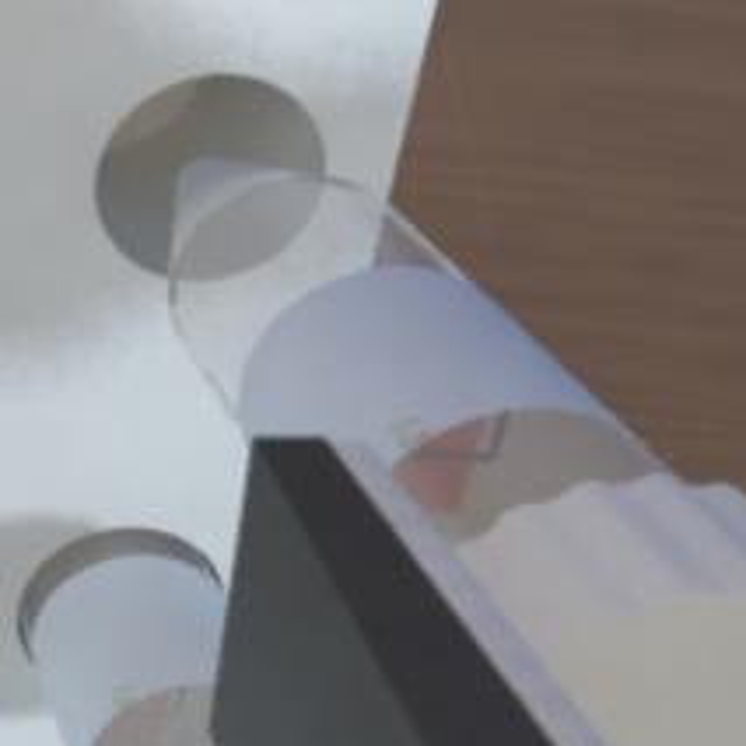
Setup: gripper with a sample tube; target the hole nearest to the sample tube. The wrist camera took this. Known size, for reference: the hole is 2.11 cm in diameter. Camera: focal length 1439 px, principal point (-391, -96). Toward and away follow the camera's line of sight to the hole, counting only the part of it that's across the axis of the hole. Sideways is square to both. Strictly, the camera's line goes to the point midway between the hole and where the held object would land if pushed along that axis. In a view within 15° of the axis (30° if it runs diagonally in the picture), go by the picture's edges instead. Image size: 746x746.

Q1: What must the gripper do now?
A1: It's lined up and straight, so guide it straight in.
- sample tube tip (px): (204, 181)
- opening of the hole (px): (210, 180)
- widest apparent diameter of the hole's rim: 236 px
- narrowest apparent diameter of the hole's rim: 200 px
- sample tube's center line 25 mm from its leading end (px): (336, 339)
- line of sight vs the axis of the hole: 35°
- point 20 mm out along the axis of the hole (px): (312, 300)
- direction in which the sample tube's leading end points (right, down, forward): [0.00, -0.29, 0.96]
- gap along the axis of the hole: 0.2 mm
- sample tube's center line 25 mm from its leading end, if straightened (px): (336, 338)
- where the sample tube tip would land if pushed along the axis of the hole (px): (203, 180)
